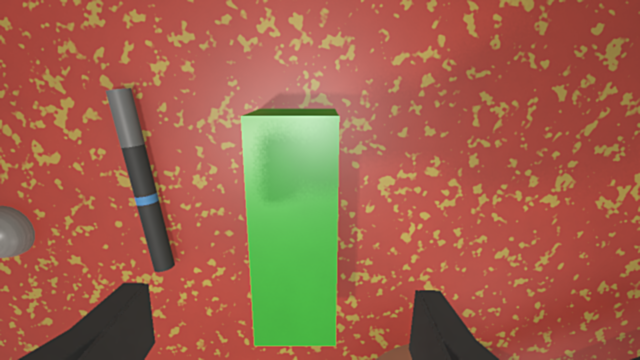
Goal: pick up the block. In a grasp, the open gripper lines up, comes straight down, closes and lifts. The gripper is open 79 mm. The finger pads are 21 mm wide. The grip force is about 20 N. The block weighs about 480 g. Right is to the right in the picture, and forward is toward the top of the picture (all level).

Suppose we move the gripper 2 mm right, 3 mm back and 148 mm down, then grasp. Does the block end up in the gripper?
Yes

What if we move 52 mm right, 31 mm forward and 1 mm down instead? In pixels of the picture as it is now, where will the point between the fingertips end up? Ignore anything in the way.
(463, 220)

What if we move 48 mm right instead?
(438, 317)
